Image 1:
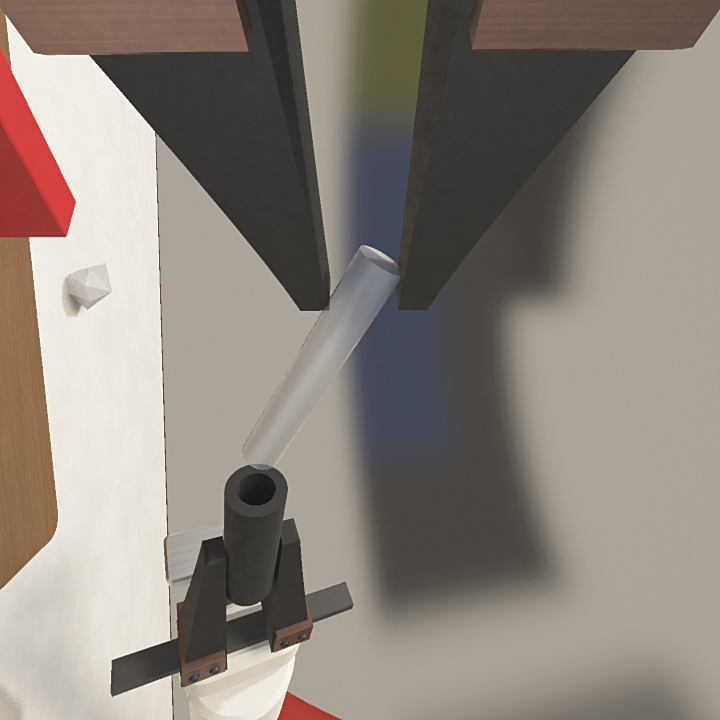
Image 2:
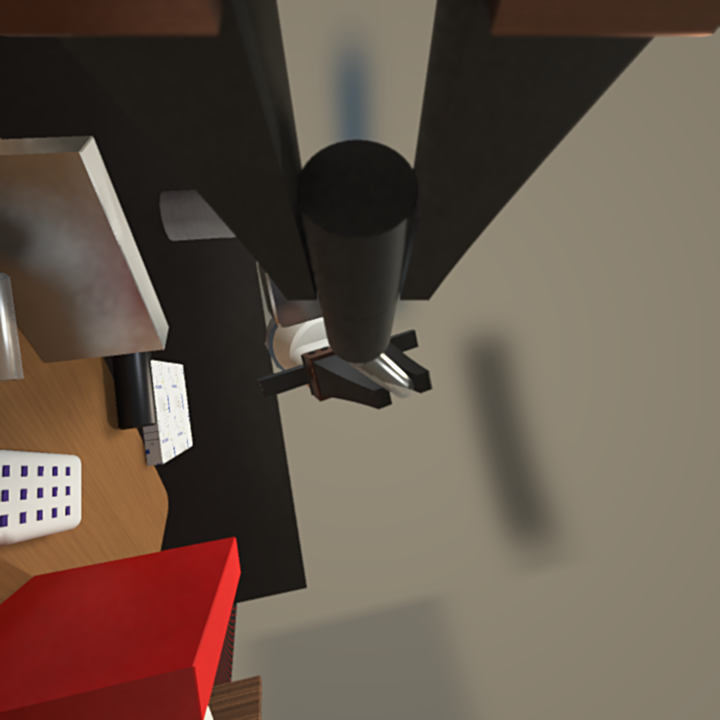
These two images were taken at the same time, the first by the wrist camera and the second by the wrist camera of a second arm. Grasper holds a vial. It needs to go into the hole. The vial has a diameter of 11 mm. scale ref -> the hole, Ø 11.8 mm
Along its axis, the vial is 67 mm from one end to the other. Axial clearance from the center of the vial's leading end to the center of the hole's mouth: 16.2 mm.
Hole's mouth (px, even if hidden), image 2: (358, 333)
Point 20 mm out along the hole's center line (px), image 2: (358, 354)
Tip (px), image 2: (358, 351)
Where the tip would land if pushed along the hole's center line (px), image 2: (358, 333)
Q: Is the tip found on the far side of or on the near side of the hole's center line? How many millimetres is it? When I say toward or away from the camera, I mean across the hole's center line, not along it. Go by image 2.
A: 0.1 mm to the near side
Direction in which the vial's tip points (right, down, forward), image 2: [-0.32, -0.24, -0.92]
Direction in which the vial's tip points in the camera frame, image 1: [-0.50, 0.73, 0.47]
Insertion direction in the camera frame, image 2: [0.00, -0.32, -0.95]
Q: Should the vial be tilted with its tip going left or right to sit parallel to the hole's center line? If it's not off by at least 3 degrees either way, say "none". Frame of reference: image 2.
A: Right
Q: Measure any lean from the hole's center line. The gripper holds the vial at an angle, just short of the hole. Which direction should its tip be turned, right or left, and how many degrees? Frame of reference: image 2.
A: Right, 19 degrees
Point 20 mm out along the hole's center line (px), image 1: (260, 446)
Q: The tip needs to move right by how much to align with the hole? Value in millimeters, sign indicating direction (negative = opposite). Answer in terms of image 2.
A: 0.1
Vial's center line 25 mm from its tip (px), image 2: (379, 367)
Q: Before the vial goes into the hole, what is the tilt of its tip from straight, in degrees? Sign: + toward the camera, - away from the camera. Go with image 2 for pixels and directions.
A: +3°
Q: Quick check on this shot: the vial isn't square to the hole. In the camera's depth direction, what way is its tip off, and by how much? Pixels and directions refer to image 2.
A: Toward the camera, 3°
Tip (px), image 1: (259, 455)
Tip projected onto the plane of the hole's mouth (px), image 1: (256, 488)
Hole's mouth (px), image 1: (256, 488)
